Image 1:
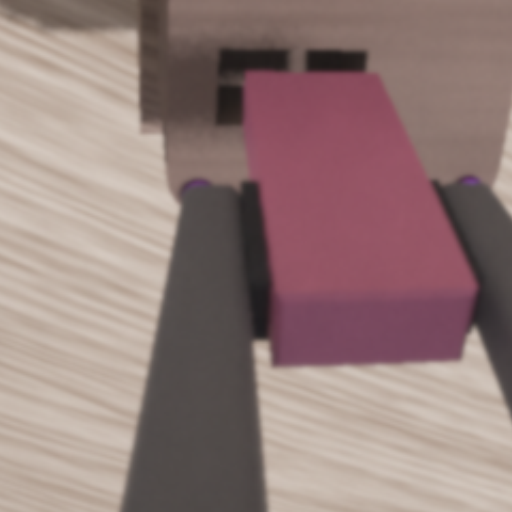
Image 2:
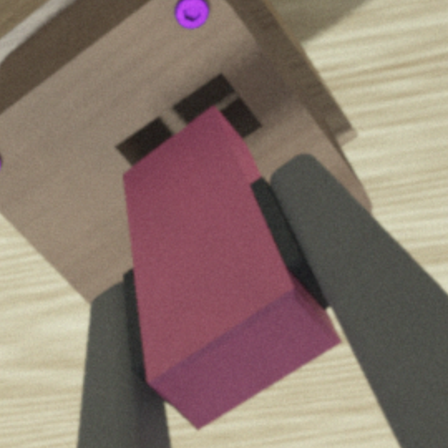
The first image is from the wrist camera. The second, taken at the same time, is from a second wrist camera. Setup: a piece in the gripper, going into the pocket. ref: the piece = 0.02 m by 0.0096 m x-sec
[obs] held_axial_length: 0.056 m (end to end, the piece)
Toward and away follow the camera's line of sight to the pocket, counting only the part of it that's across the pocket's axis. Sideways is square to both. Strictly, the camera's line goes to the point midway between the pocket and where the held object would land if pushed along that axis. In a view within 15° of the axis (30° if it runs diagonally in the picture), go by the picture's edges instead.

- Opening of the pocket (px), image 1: (291, 88)
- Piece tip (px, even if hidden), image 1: (309, 99)
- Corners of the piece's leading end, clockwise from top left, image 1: (249, 74), (372, 74), (368, 124), (247, 124)
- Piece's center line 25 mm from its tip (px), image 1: (333, 180)
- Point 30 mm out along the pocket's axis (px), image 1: (329, 181)
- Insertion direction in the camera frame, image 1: [-0.06, -0.43, 0.90]
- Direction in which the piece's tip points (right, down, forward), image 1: [0.00, -0.43, 0.90]
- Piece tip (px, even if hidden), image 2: (183, 158)
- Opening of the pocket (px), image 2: (187, 136)
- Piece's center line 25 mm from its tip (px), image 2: (204, 229)
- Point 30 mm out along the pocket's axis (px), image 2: (204, 224)
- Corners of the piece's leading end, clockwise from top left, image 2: (127, 173), (212, 109), (240, 142), (156, 204)
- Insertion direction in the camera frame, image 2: [0.04, -0.47, 0.88]
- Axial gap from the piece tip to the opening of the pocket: 5.6 mm
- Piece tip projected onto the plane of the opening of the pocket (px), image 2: (181, 144)
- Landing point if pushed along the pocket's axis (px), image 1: (303, 85)
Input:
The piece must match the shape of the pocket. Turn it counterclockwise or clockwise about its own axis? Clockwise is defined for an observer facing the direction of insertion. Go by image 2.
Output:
Clockwise
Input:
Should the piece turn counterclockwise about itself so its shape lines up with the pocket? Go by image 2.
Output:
No
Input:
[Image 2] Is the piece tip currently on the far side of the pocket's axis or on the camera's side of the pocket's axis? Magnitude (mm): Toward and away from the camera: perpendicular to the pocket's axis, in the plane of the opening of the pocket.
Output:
1.3 mm to the far side
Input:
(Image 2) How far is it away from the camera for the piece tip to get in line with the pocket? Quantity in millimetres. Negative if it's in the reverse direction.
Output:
-1.3
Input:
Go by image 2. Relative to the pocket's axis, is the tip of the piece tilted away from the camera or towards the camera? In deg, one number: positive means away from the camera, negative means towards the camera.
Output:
2
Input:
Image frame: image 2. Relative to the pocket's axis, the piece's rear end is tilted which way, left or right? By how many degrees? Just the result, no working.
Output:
3 degrees right
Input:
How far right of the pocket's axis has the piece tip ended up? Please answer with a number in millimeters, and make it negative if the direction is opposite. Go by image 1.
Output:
1.9
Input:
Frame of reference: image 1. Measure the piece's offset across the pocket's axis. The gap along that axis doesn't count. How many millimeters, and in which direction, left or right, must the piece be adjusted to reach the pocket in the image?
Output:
1.9 mm, left
